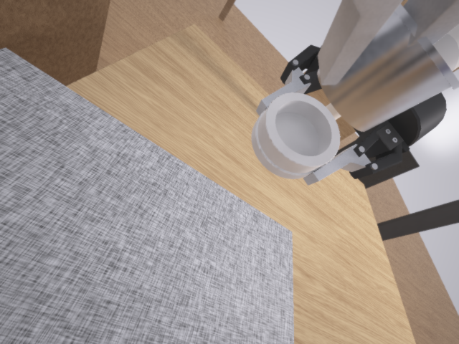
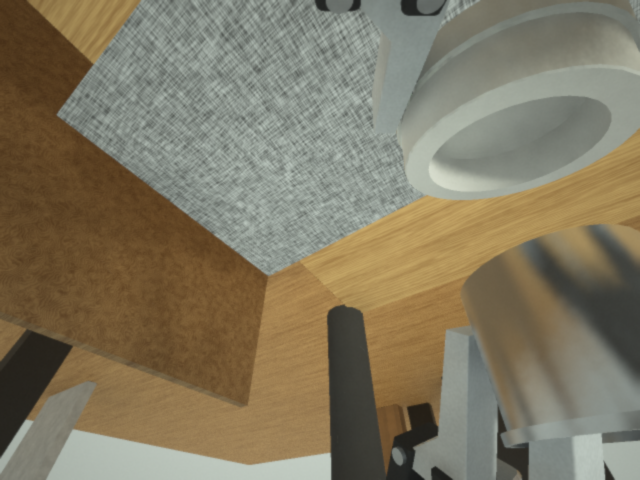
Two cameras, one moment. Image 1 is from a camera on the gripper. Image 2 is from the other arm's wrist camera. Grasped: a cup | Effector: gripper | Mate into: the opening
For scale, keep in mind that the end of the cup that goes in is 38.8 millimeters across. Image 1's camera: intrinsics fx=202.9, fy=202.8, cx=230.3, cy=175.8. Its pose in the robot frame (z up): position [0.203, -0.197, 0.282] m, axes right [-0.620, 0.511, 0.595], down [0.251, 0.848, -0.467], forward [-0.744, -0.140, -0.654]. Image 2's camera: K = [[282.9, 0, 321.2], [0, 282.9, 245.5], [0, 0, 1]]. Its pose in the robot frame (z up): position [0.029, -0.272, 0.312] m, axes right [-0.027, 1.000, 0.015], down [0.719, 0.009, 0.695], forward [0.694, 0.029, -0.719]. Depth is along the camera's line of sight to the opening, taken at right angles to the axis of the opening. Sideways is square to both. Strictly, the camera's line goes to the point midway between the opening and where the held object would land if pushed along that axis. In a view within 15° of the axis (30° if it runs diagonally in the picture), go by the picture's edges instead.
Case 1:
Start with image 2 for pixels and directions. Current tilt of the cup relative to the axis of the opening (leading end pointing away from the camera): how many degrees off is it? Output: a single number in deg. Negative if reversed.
16
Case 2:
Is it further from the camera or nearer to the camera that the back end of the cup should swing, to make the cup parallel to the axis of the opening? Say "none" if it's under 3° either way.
further
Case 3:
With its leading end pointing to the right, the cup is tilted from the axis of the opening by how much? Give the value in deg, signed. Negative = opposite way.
-15
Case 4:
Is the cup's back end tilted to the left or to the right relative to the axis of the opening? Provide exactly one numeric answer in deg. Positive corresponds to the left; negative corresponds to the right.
-15
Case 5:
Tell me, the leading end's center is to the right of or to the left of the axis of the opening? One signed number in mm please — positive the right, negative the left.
1.3
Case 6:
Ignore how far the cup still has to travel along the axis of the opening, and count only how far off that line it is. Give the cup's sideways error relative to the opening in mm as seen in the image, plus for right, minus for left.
+1.3 mm
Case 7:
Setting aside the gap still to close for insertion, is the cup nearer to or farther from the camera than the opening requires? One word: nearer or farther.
farther
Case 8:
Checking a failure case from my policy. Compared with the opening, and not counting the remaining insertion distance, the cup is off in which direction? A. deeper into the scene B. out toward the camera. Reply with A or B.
A
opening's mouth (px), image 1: [304, 127]
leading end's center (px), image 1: [343, 98]
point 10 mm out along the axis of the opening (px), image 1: [313, 118]
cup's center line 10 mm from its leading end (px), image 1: [363, 84]
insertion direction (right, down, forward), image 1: [-0.23, 0.29, 0.93]
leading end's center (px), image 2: [542, 277]
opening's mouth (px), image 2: [507, 155]
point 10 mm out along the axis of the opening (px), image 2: [515, 187]
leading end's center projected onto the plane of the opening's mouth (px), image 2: [514, 159]
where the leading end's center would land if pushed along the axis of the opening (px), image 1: [305, 132]
